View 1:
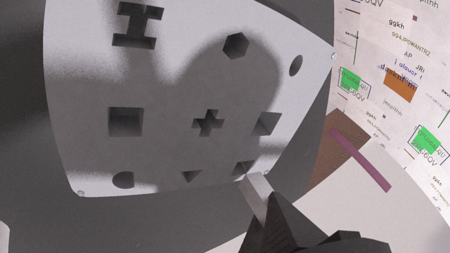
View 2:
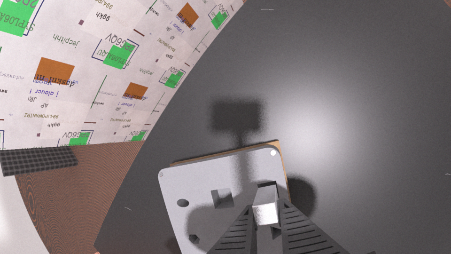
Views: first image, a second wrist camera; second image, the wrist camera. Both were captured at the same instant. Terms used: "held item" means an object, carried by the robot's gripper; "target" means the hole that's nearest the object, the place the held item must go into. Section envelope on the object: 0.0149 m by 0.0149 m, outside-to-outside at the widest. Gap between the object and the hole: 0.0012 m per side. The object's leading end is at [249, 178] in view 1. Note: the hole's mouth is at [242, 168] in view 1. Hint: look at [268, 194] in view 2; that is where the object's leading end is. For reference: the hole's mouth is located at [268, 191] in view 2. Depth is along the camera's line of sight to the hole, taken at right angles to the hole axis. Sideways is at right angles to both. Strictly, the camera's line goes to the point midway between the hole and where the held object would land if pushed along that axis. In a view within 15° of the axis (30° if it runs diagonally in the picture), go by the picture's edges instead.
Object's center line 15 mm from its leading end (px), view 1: [258, 193]
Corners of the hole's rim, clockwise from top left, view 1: [237, 162], [254, 159], [246, 173], [229, 176]
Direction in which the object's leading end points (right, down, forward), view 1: [-0.42, -0.61, 0.67]
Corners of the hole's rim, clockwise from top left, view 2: [257, 184], [276, 180], [279, 198], [261, 201]
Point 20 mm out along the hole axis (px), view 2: [267, 199]
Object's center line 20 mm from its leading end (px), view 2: [267, 202]
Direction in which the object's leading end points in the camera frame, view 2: [0.26, 0.01, 0.97]
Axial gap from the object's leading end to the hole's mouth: 10 mm
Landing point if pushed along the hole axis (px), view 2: [269, 190]
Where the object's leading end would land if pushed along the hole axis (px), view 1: [242, 168]

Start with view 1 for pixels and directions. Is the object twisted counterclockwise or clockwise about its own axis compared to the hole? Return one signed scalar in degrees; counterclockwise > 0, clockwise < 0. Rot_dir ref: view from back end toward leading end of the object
0
